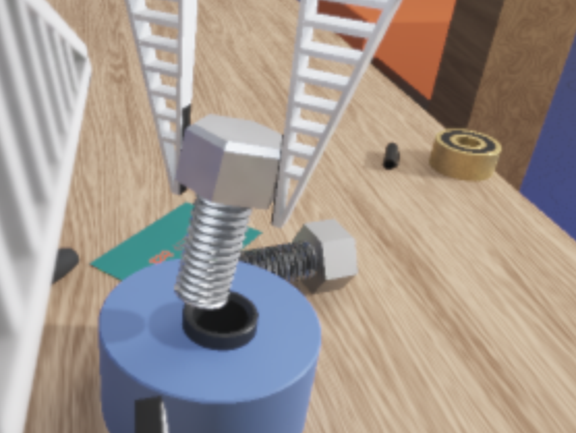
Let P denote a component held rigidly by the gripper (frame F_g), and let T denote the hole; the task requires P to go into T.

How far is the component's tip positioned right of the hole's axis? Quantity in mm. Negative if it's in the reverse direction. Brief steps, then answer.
Tip at (200, 294), hole at (220, 311)
Gap along the axis ≈ 9.1 mm
Pushed straight in, it lands at (198, 314)
Its miss has a component of 21.6 px left
Scale that way ≈ 2.77 px/mm
Offset = 21.6 / 2.77 = 7.8 mm
So: -7.8

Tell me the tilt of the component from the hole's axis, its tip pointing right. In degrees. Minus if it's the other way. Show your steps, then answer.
Tip at (200, 294)
50 mm back along its center line: (234, 162)
If it were straight, that would be at (208, 167)
The difference has a component of 25.1 px right
At about 3.17 px/mm, that's 25.1 / 3.17 = 7.9 mm
Its rear end leans asin(7.9 / 50) = 9° that way, so its tip points left
So: -9

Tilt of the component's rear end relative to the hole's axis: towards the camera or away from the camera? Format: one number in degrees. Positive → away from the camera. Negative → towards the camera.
8

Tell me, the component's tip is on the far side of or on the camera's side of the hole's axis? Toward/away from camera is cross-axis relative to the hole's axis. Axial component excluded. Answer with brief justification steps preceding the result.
Tip at (200, 294), hole at (220, 311)
Gap along the axis ≈ 9.1 mm
Pushed straight in, it lands at (198, 314)
Its miss has a component of 5.4 px towards the camera
Scale that way ≈ 1.74 px/mm
Offset = 5.4 / 1.74 = 3.1 mm
So: camera's side
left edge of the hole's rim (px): (192, 308)
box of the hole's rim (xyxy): [192, 293, 248, 329]
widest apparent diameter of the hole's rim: 56 px
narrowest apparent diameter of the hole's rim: 35 px
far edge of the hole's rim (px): (221, 294)
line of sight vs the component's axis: 60 degrees
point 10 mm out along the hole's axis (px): (222, 289)
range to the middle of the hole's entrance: 24.4 cm
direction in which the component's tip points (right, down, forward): [-0.21, 0.88, 0.44]
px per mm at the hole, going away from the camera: 1.7
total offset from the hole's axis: 8.4 mm
